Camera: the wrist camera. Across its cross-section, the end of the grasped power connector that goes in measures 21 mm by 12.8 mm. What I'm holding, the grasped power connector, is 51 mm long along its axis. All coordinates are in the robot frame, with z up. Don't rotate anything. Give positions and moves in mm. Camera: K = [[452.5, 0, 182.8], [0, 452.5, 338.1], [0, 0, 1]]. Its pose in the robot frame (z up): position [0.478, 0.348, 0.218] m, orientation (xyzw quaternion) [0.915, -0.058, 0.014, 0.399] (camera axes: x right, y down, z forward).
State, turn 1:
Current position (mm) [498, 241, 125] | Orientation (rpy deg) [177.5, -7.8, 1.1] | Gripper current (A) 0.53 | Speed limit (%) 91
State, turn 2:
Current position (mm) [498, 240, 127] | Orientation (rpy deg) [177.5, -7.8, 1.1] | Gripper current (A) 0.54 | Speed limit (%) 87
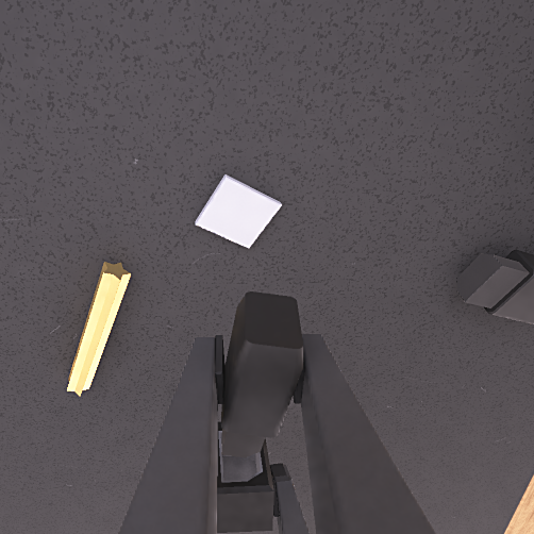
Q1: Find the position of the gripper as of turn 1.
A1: [498, 241, 125]

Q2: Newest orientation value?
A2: [177.5, -7.8, 1.1]

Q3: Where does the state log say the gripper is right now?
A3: [498, 240, 127]
